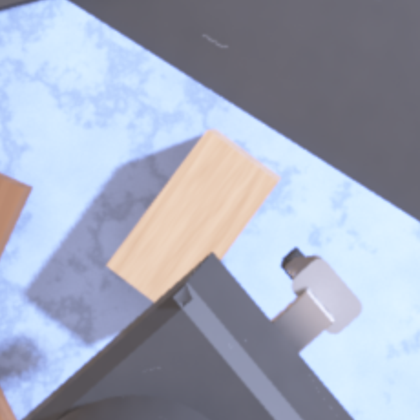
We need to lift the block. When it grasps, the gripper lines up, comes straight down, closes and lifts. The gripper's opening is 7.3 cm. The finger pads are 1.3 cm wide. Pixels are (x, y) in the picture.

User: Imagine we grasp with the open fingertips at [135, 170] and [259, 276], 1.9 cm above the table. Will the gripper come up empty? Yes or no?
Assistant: No
